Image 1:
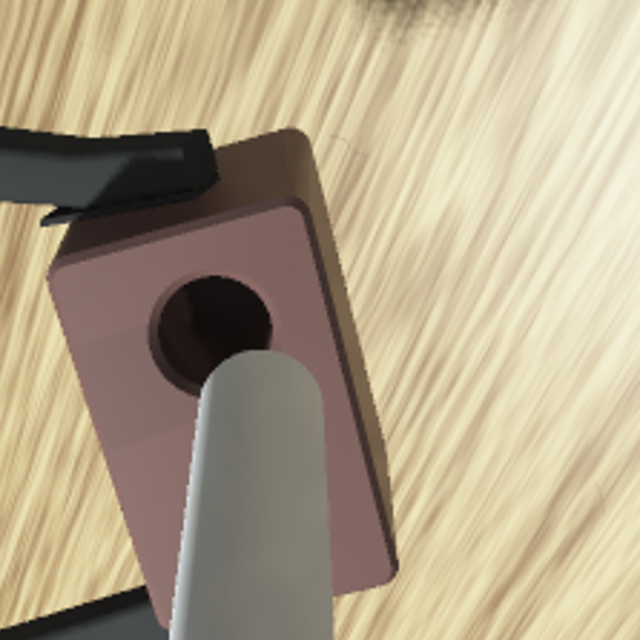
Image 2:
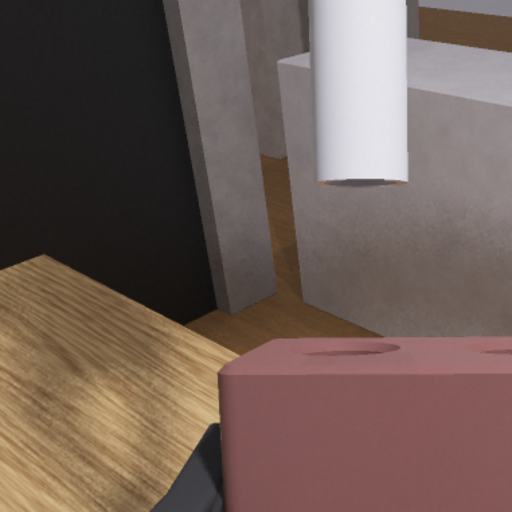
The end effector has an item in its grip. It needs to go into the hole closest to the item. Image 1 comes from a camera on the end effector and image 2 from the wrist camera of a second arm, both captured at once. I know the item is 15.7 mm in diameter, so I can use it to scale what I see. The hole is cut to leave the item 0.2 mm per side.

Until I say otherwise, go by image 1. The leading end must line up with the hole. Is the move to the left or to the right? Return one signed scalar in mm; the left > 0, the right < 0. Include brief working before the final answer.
Leading end at (260, 409), hole at (214, 335)
Gap along the axis ≈ 26.8 mm
Pushed straight in, it lands at (265, 342)
Its miss has a component of 51.2 px to the right
Scale that way ≈ 7.14 px/mm
Offset = 51.2 / 7.14 = 7.2 mm
=> 7.2
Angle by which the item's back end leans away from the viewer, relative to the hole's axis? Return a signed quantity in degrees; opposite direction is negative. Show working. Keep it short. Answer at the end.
If it were straight, the item would be seen about 20° from end-on
It's seen about 20° from end-on
Its back end leans 20 - 20 = 0°
=> 0
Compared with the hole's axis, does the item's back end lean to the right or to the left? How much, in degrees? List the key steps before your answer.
Leading end at (260, 409)
50 mm back along its center line: (254, 581)
If it were straight, that would be at (249, 582)
The difference has a component of 5.0 px to the right
At about 9.84 px/mm, that's 5.0 / 9.84 = 0.5 mm
Its back end leans asin(0.5 / 50) = 1° that way, so its leading end points to the left
=> 1° right
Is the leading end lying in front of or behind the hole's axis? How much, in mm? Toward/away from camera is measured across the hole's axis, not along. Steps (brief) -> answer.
Image 1: leading end at (260, 409), hole at (214, 335)
Image 2: leading end at (360, 183), hole at (343, 348)
Let g be the gap along the axis, d the offset away from image 1's camera, and s the offset to the right in image 1
s ≈ 7.2 mm
In image 1 it looks 8.2 mm out along the axis: 0.31 g + 0.95 d - 0.04 s = 8.2
In image 2 it looks 27.4 mm out along the axis: 0.99 g - 0.06 d + 0.1 s = 27.4
Solving: g = 27.0 mm, d = 0.1 mm
=> 0.1 mm behind
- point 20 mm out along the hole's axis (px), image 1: (207, 383)
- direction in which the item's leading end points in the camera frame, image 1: [0.05, -0.49, 0.87]
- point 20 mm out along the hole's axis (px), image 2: (340, 224)
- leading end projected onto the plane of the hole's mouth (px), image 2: (364, 343)
